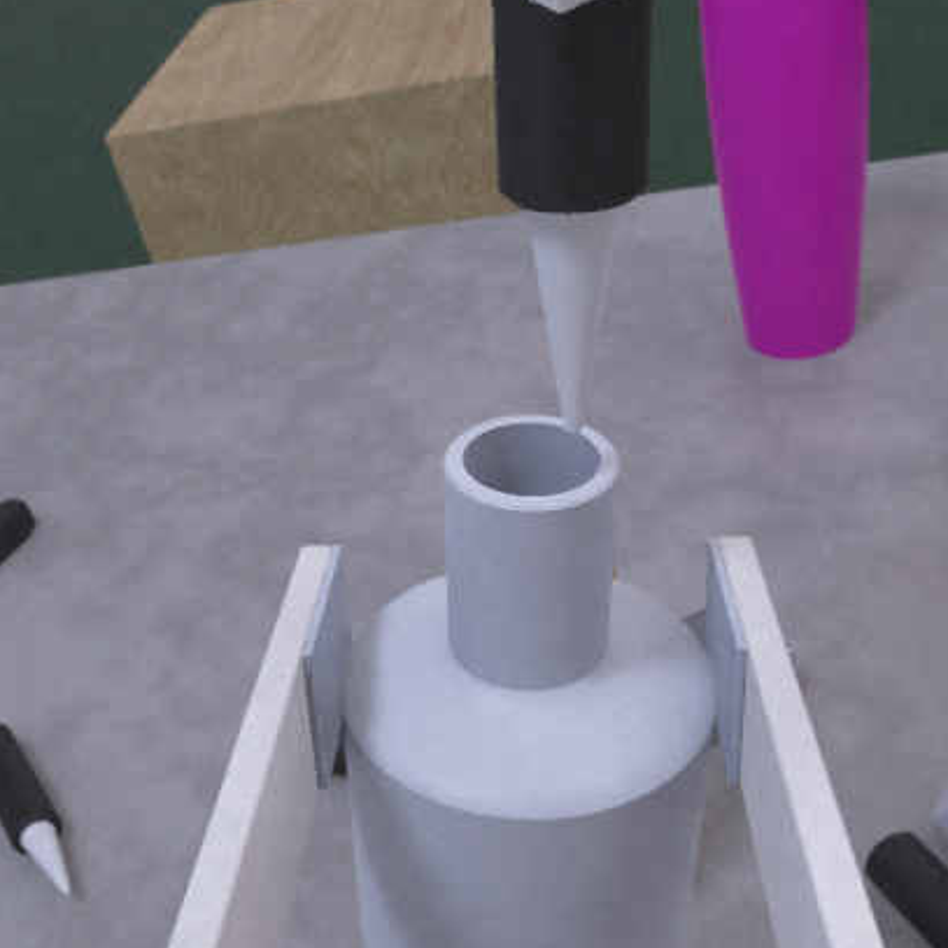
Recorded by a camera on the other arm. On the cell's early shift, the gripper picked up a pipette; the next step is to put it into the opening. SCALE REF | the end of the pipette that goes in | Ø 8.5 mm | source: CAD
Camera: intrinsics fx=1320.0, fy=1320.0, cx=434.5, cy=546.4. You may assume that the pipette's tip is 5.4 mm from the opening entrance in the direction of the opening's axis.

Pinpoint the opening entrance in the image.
x=531, y=458

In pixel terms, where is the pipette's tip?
x=573, y=429

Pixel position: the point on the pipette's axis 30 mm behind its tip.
x=572, y=104

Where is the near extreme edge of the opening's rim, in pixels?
x=529, y=496

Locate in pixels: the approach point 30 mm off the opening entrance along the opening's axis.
x=537, y=164

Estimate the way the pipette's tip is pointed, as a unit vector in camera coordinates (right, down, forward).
[0.06, 0.86, 0.50]

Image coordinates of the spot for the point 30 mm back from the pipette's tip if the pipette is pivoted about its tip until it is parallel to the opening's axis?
x=587, y=114

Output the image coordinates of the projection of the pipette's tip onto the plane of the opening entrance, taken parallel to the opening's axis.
x=571, y=476

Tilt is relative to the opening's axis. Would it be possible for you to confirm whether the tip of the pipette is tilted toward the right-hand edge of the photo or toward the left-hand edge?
It is tilted toward the right-hand edge.

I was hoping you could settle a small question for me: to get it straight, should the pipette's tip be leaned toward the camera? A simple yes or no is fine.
No

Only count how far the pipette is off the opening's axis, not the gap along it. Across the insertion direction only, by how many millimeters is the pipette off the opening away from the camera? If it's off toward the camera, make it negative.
-3 mm
